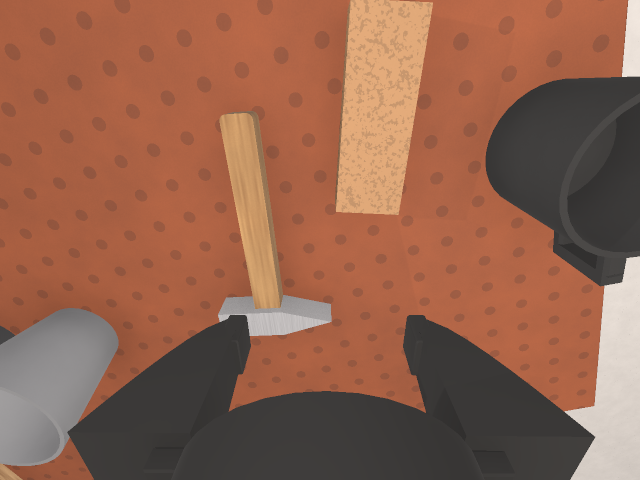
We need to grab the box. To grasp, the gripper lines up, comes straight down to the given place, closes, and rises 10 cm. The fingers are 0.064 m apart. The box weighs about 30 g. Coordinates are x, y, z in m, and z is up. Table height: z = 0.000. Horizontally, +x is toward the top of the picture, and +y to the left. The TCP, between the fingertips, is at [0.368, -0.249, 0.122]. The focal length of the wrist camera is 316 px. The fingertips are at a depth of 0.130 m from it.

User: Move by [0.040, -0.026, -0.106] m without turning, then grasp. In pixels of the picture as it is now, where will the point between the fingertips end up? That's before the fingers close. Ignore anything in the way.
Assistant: [366, 172]

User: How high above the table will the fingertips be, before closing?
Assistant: 0.016 m

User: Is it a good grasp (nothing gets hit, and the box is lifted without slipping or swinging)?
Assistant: Yes.

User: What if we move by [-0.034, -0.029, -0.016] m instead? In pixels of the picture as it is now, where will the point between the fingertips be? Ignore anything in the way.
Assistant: [383, 361]

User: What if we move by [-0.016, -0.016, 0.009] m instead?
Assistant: [365, 376]

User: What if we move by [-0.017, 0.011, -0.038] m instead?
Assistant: [305, 307]
